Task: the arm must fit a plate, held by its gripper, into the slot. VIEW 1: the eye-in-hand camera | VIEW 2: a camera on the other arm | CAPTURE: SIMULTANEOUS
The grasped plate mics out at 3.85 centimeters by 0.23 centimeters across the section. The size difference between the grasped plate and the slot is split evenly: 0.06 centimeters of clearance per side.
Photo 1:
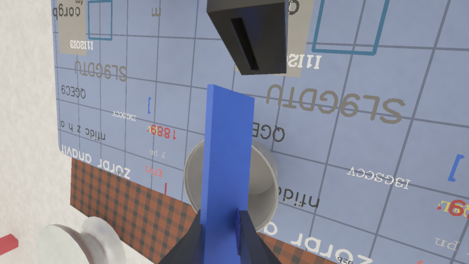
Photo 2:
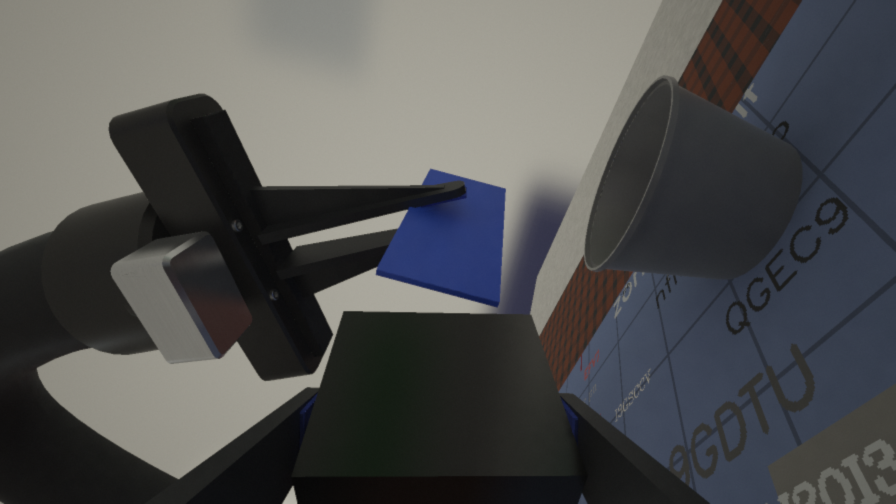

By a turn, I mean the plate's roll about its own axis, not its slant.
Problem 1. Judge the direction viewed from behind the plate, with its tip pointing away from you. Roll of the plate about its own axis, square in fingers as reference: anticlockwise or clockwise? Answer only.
anticlockwise
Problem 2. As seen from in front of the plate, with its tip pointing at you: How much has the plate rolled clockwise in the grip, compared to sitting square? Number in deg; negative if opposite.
27
